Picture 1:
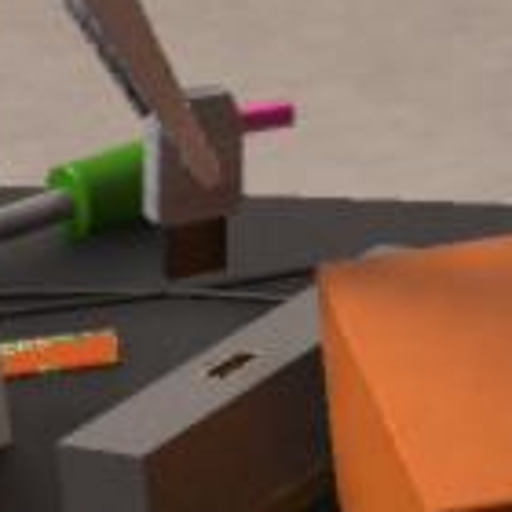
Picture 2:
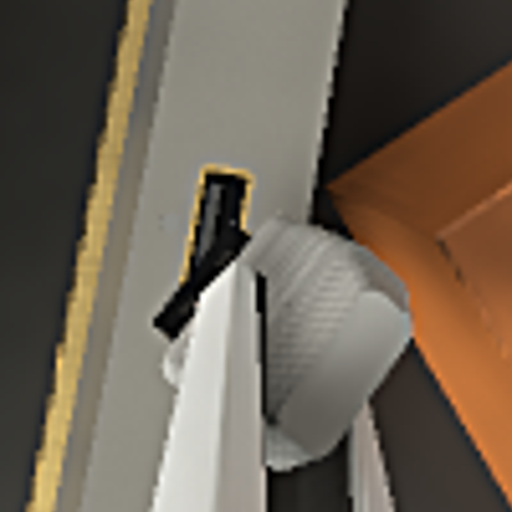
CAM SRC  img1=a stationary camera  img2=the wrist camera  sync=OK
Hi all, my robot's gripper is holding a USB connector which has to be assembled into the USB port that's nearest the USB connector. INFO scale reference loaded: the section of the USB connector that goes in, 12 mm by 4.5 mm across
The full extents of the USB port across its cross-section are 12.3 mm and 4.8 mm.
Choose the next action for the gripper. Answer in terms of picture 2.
Tilt the USB connector's tail end 8° left, pivoting on its tip. Turn it 30° counterclockwise, as seen from its tail end. Move the USB connector 4 mm right and 3 mm up in the image. Then guide it straight in.
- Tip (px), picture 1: (193, 271)
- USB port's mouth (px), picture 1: (231, 365)
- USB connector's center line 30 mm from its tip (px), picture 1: (194, 123)
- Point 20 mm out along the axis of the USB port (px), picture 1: (220, 266)
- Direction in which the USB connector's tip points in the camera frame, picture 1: [-0.07, 0.93, 0.36]
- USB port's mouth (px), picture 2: (217, 229)
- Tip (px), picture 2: (206, 285)
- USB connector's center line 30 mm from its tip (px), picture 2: (317, 354)
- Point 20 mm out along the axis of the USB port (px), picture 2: (250, 255)
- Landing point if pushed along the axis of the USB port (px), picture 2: (177, 256)
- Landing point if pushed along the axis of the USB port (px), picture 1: (204, 369)
